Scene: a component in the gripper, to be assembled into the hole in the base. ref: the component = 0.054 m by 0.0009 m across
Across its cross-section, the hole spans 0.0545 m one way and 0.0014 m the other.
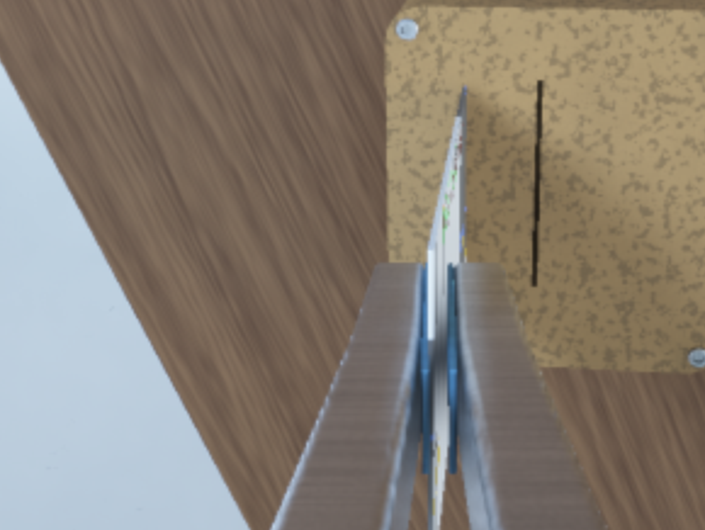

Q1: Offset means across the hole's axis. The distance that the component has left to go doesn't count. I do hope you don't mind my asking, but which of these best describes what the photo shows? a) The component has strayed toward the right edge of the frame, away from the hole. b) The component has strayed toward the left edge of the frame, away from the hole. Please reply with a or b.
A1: b
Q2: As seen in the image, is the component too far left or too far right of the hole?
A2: Too far left
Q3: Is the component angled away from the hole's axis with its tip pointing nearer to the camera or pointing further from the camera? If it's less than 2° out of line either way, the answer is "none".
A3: none
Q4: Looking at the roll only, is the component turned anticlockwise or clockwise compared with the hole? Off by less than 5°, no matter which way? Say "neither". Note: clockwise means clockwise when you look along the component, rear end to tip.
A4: neither
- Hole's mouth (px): (537, 186)
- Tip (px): (463, 189)
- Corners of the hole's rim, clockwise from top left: (537, 83), (543, 83), (537, 283), (531, 283)
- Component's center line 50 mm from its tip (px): (449, 293)
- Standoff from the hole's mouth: 0.2 mm
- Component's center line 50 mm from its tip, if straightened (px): (449, 293)
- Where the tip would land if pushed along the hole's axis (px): (464, 189)
